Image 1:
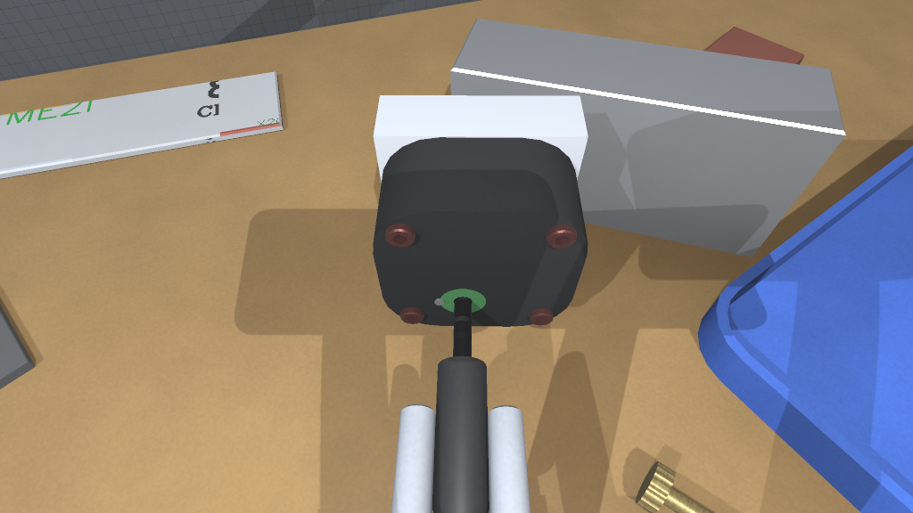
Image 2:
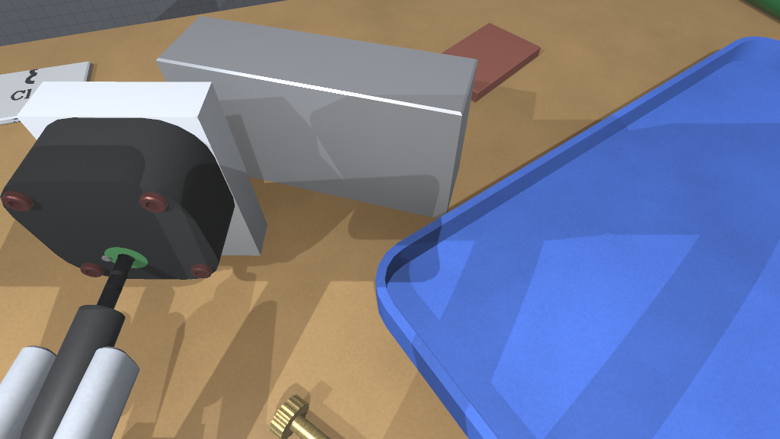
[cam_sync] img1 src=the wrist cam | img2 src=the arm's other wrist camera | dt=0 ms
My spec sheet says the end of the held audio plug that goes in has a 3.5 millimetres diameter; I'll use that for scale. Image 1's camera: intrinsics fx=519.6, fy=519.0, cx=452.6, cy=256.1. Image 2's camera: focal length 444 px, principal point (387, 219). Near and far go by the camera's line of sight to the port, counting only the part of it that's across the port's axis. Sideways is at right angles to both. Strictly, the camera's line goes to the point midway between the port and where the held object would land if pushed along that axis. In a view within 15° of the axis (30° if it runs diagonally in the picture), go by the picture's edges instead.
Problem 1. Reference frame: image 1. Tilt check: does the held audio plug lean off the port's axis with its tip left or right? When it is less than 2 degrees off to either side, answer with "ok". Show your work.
Tip at (462, 302)
30 mm back along its center line: (461, 455)
If it were straight, that would be at (461, 455)
The difference has a component of 0.5 px left
At about 5.98 px/mm, that's 0.5 / 5.98 = 0.1 mm
Its tail end leans asin(0.1 / 30) = 0° that way
=> ok
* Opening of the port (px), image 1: (462, 301)
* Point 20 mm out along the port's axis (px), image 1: (462, 397)
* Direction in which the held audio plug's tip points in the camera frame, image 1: [0.02, -0.81, 0.59]
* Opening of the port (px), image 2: (126, 258)
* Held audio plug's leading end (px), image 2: (126, 258)
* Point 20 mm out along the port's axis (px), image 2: (91, 339)
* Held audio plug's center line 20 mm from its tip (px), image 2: (90, 340)
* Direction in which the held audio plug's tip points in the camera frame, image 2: [0.02, -0.81, 0.59]
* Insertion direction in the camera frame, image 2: [0.02, -0.81, 0.59]
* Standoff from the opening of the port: 0.2 mm
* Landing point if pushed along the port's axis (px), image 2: (126, 257)
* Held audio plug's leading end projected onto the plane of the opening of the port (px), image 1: (462, 301)

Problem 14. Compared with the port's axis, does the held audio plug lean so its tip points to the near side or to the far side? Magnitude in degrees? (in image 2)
0 degrees
